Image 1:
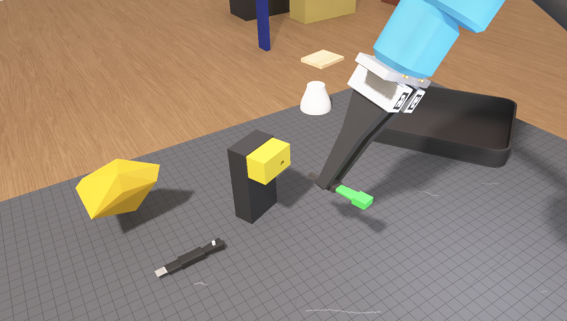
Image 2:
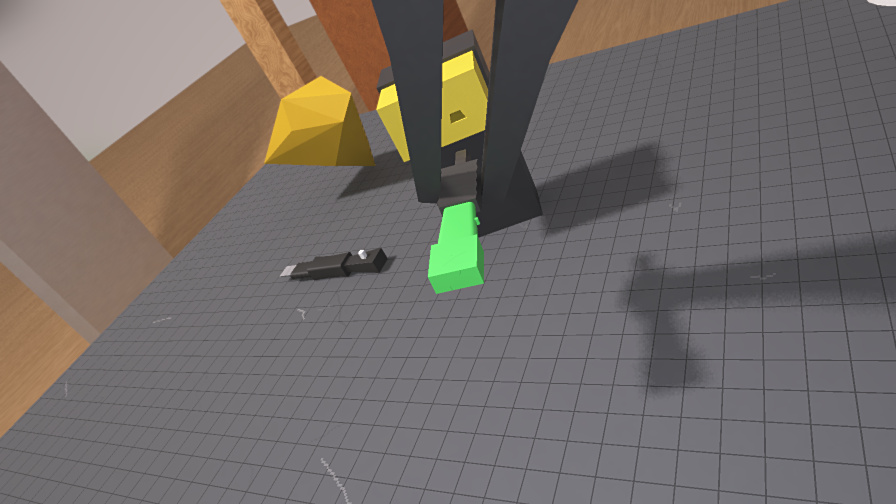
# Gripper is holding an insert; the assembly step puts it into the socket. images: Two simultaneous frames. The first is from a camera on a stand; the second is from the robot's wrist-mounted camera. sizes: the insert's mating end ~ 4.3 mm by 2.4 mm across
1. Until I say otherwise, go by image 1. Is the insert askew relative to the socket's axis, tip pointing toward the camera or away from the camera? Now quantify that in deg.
1.0 degrees away
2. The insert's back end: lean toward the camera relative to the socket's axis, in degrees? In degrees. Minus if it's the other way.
+1.0
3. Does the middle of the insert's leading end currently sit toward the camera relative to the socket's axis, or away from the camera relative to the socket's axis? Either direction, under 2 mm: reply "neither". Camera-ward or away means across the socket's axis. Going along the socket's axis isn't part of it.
neither
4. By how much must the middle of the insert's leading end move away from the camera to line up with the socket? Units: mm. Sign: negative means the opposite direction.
-1.3
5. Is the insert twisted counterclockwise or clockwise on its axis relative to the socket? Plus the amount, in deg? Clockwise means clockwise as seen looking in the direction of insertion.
4.5 degrees clockwise
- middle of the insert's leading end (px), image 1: (310, 173)
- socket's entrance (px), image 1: (282, 162)
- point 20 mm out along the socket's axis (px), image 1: (303, 171)
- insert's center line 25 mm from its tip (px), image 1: (338, 187)
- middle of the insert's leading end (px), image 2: (462, 154)
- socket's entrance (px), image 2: (456, 116)
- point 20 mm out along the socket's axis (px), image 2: (457, 145)
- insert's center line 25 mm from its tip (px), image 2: (459, 208)
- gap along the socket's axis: 25.0 mm
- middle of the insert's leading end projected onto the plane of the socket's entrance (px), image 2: (460, 117)
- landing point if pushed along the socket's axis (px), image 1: (283, 163)
